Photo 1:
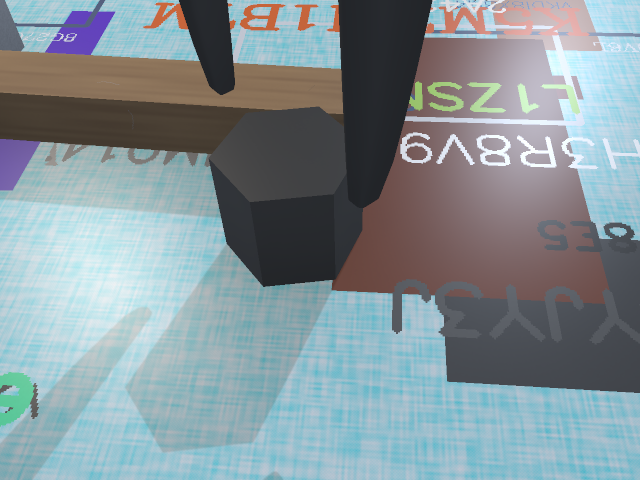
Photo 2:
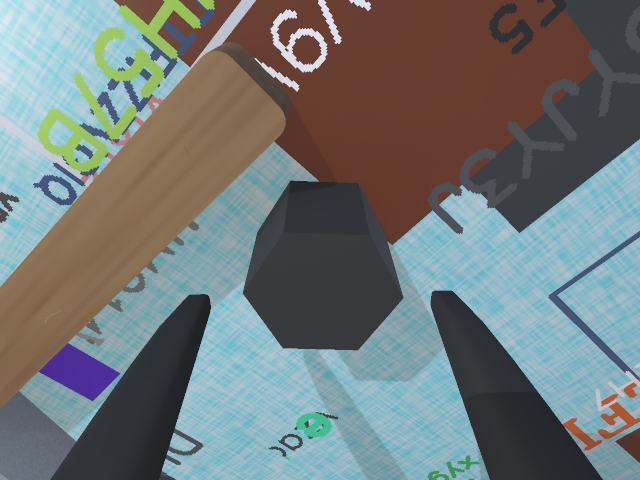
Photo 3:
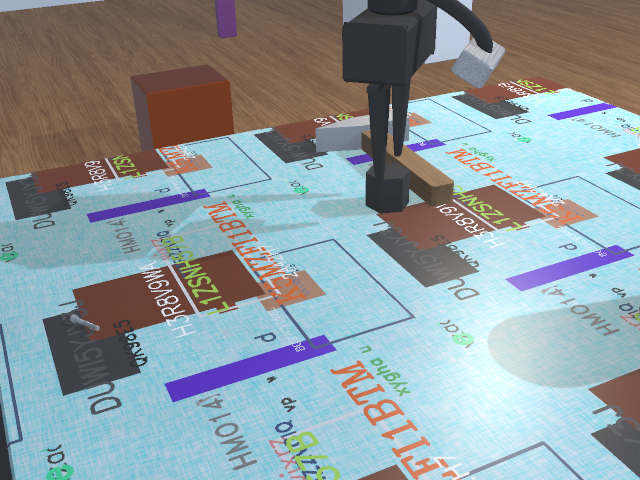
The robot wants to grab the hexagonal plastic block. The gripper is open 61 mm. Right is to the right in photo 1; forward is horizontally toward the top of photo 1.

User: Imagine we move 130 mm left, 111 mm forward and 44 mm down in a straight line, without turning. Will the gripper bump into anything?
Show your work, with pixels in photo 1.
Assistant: Path of the gripper's tip: (286, 139) to (19, 66)
Height above the table: 41 mm to -3 mm
After 13 mm, a finger hits the hexagonal plastic block at (333, 183).
Answer: Yes.
